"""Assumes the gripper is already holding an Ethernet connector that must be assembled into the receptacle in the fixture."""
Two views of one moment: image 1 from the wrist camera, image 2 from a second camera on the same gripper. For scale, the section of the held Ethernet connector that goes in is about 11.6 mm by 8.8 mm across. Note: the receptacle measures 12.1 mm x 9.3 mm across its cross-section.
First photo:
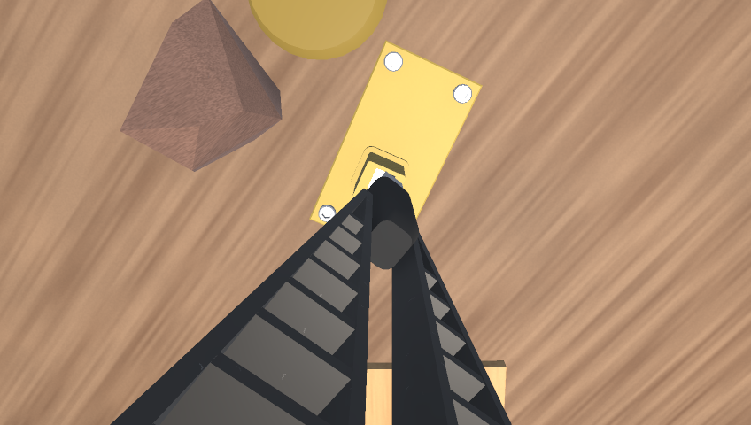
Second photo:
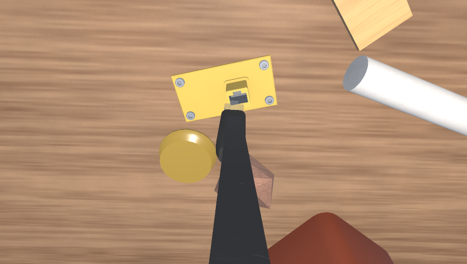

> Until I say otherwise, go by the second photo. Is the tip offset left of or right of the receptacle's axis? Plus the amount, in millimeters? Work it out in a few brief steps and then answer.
Tip at (234,108), receptacle at (238,99)
Gap along the axis ≈ 14.3 mm
Pushed straight in, it lands at (234,99)
Its miss has a component of 4.5 px left
Scale that way ≈ 1.46 px/mm
Offset = 4.5 / 1.46 = 3.1 mm
Final answer: left, 3.1 mm
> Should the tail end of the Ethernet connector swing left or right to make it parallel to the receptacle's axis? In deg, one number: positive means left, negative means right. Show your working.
Tip at (234,108)
10 mm back along its center line: (233,115)
If it were straight, that would be at (234,115)
The difference has a component of 0.7 px left
At about 1.66 px/mm, that's 0.7 / 1.66 = 0.4 mm
Its tail end leans asin(0.4 / 10) = 2° that way, so its tip points right
Final answer: -2
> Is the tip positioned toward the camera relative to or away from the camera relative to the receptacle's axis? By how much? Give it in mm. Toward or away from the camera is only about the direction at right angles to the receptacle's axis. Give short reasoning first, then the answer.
The second photo: tip at (234,108), receptacle at (238,99)
The first photo: tip at (382,191), receptacle at (378,187)
Let g be the gap along the axis, d the offset away from the second photo's camera, and s the offset to the right in the second photo
s ≈ -3.1 mm
In the second photo it looks 5.7 mm out along the axis: 0.37 g + 0.93 d + 0.02 s = 5.7
In the first photo it looks 1.0 mm out along the axis: 0.26 g - 0.5 d + 0.83 s = 1.0
Solving: g = 14.5 mm, d = 0.4 mm
Final answer: away, 0.4 mm
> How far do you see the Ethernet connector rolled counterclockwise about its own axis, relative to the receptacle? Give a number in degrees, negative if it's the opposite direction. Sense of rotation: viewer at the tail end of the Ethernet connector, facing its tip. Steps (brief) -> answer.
Across its tip, its midline runs from (225,107) to (243,108)
Matched to the receptacle, that would run from (225,109) to (243,106)
So it's rolled about 15° clockwise
Final answer: -15
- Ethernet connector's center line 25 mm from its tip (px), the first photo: (384,212)
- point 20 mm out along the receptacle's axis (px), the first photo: (378,204)
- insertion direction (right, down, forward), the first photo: [0.01, -0.30, 0.95]
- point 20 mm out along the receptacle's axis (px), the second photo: (239,111)
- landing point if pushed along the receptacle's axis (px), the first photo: (382,179)
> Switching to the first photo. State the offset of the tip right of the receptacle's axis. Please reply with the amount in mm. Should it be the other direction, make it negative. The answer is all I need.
1.3
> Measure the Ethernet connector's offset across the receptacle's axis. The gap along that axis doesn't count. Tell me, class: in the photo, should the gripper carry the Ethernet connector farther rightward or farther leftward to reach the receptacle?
It should carry it farther leftward.
